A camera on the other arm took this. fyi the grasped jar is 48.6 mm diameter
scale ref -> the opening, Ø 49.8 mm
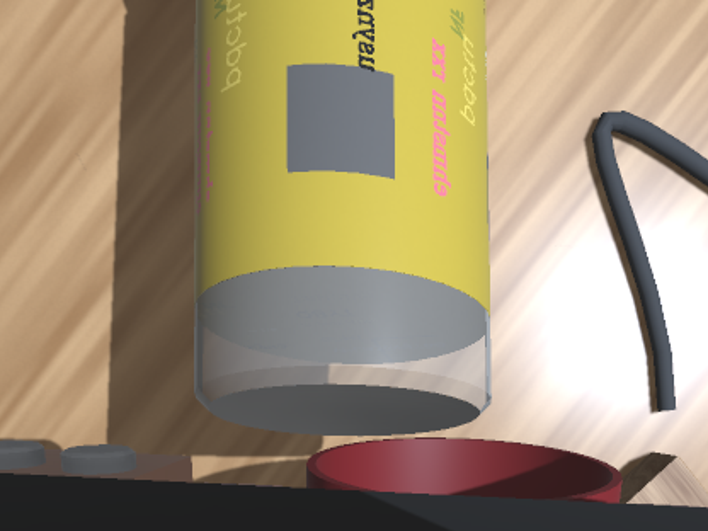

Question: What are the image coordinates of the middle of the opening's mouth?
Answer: [464, 463]
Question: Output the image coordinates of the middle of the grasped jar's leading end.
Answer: [348, 415]
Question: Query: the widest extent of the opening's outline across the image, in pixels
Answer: 297
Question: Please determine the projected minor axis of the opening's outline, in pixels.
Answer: 61
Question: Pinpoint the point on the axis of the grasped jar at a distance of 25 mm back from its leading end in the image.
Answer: [347, 270]
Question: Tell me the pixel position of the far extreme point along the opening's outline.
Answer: [454, 439]
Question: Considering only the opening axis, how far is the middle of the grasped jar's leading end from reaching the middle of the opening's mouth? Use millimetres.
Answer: 7.2 mm
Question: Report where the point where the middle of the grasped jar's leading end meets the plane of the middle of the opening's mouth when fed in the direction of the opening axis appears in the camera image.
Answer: [348, 457]
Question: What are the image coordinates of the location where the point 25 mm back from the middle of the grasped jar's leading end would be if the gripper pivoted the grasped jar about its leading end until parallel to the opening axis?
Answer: [348, 258]
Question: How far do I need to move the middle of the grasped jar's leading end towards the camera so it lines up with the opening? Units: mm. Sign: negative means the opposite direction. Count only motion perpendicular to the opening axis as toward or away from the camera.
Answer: 2.8
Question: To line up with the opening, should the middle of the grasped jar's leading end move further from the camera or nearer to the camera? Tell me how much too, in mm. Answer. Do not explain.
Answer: 2.8 mm nearer
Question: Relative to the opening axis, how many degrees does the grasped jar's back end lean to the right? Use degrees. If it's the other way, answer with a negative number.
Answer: -2
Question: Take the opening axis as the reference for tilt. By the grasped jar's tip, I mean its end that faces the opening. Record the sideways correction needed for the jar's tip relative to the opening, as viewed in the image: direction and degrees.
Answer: Left, 2°
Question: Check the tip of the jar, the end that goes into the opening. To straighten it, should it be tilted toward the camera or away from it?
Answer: Away from it
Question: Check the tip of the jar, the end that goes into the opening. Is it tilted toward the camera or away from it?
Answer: Toward the camera
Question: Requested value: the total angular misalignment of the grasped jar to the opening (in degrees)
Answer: 18
